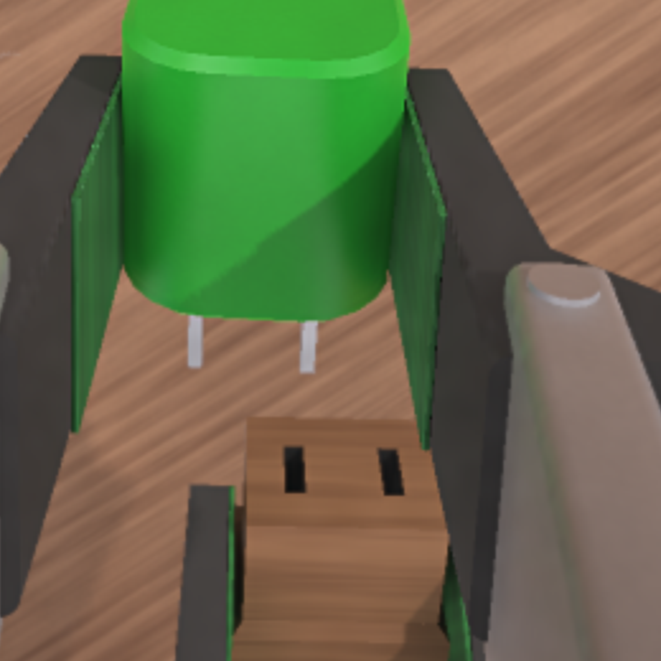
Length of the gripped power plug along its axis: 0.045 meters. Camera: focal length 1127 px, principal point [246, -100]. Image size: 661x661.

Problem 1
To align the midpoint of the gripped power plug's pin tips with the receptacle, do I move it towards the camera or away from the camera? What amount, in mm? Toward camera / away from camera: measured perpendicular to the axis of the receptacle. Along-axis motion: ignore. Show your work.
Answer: Leading end at [251, 352], receptacle at [342, 470]
Gap along the axis ≈ 27.4 mm
Pushed straight in, it lands at [243, 527]
Its miss has a component of 67.7 px towards the camera
Scale that way ≈ 6.6 px/mm
Offset = 67.7 / 6.6 = 10.3 mm
Answer: away, 10.3 mm
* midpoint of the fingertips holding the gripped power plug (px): [260, 153]
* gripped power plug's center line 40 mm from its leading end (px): [265, 43]
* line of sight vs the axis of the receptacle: 43°
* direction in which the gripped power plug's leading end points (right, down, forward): [-0.03, 0.94, 0.35]
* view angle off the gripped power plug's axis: 48°
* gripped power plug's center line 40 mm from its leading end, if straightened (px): [265, 43]
